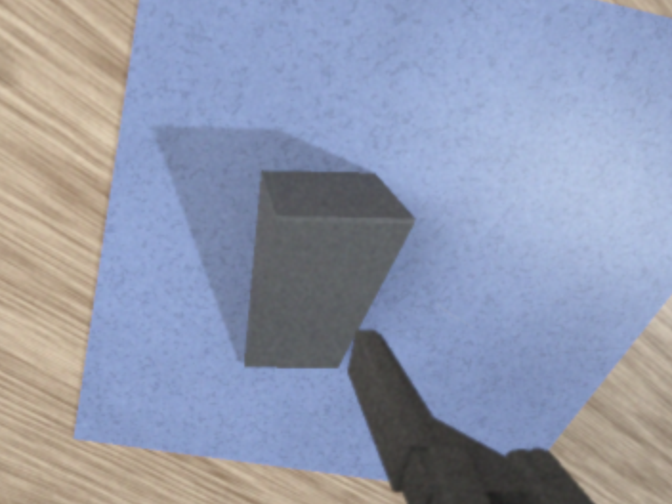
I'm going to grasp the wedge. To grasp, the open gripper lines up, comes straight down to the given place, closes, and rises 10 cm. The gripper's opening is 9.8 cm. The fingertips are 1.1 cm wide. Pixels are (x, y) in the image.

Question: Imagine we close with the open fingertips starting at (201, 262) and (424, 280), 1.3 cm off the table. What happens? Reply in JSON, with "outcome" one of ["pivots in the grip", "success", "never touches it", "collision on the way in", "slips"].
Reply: {"outcome": "success"}
